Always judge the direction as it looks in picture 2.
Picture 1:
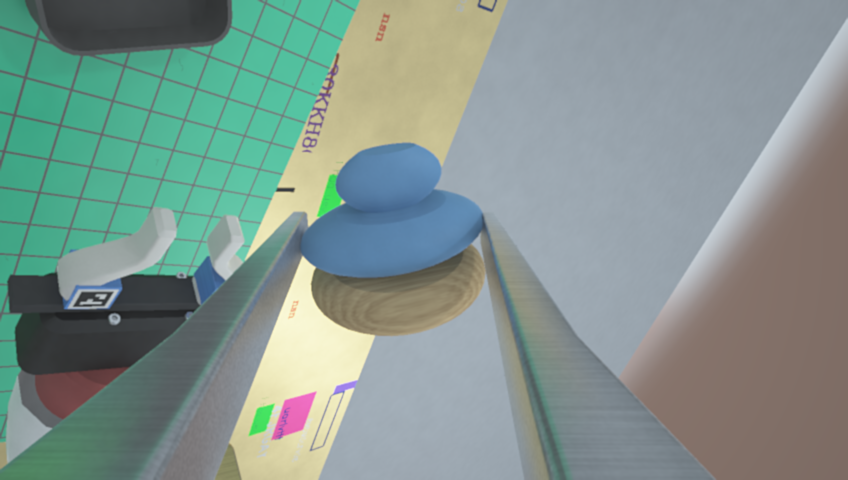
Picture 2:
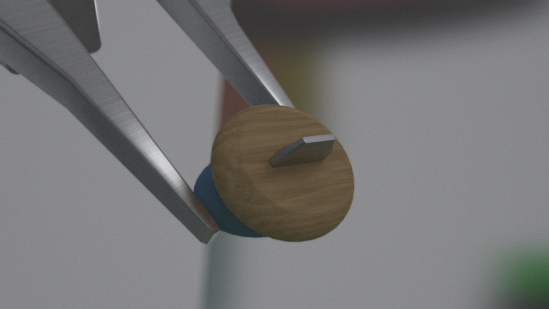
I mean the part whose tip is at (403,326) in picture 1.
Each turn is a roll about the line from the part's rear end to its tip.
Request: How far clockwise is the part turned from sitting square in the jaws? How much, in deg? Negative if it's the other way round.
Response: 18
